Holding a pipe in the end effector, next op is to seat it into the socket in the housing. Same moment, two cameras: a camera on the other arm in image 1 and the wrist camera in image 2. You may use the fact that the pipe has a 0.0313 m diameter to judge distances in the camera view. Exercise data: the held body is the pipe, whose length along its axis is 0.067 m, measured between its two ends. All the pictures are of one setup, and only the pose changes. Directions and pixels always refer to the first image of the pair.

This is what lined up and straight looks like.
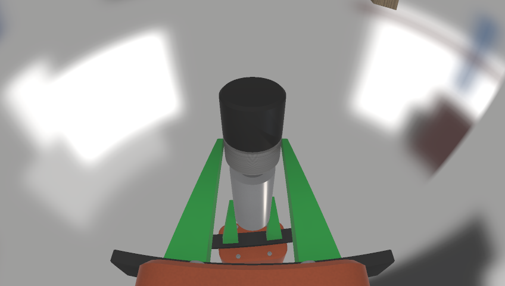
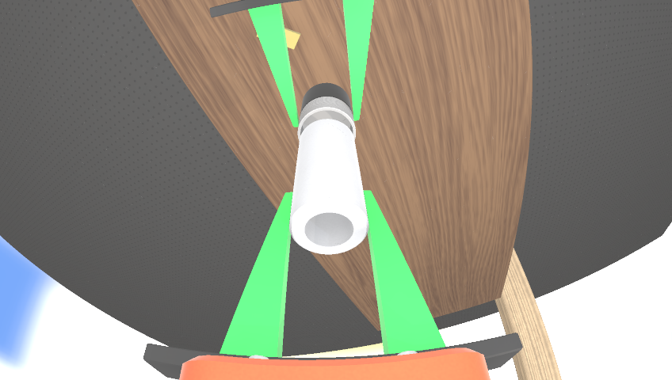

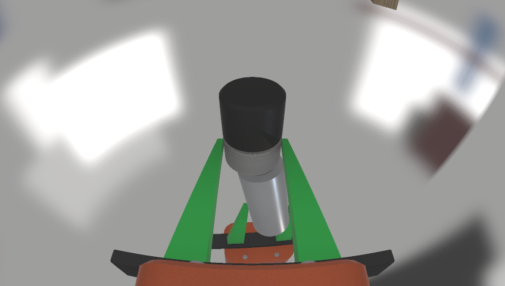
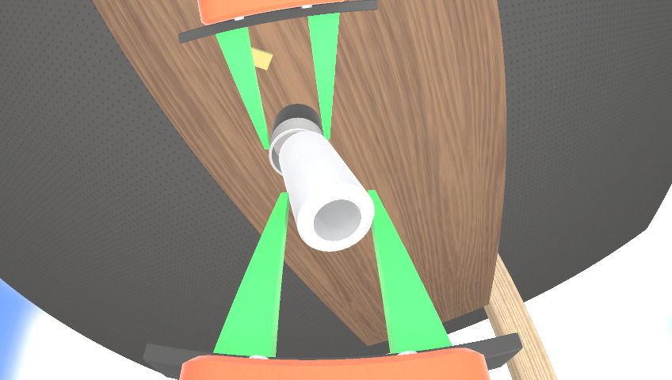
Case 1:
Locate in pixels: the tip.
[260, 165]

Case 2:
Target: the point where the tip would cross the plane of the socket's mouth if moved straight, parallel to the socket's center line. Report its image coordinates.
[260, 157]

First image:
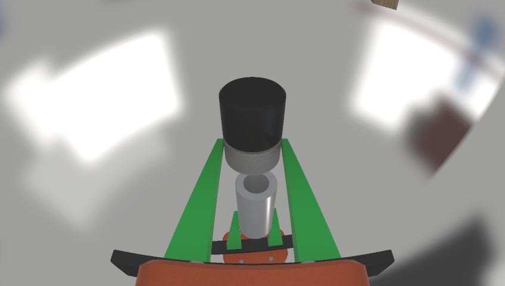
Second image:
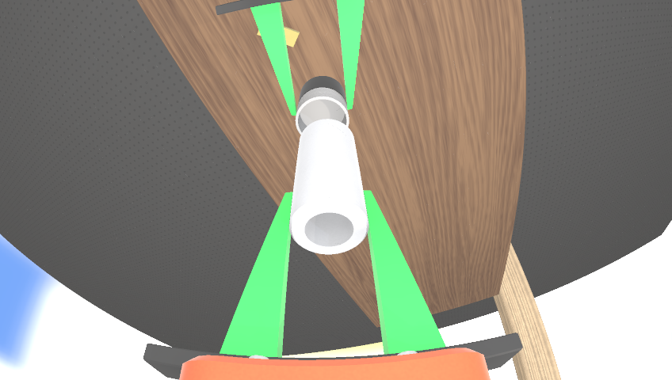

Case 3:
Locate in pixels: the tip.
[256, 182]

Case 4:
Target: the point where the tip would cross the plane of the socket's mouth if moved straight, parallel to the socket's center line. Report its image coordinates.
[256, 154]

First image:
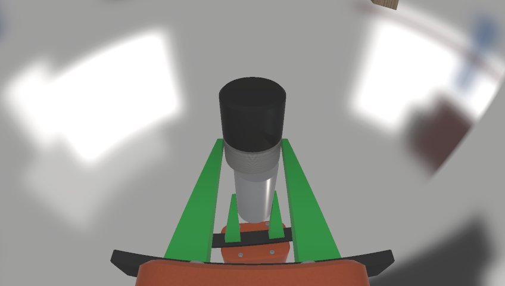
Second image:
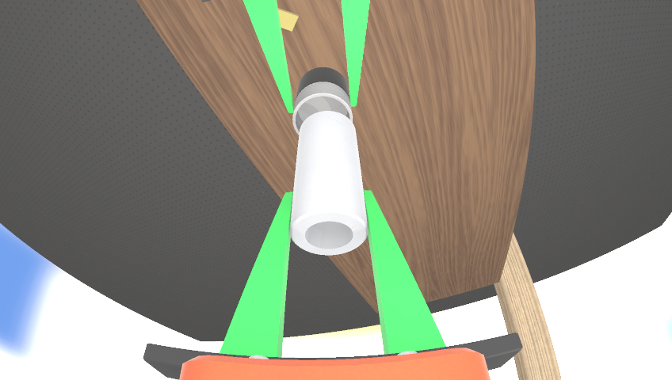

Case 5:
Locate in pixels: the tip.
[256, 163]

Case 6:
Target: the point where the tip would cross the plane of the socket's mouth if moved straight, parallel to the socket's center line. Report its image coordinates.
[256, 151]

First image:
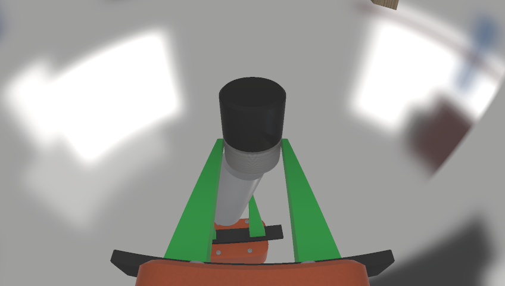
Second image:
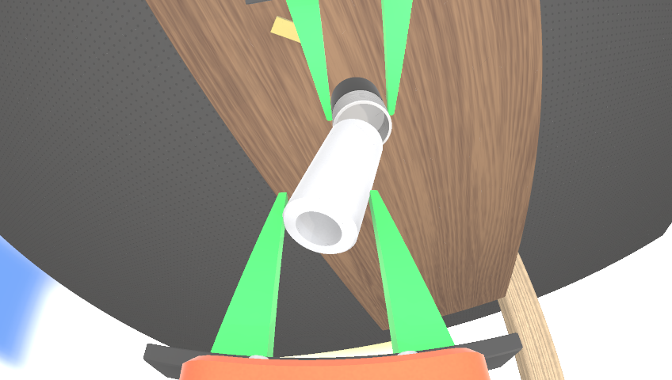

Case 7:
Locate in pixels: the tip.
[244, 162]

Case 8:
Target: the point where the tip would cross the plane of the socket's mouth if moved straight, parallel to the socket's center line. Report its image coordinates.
[243, 150]
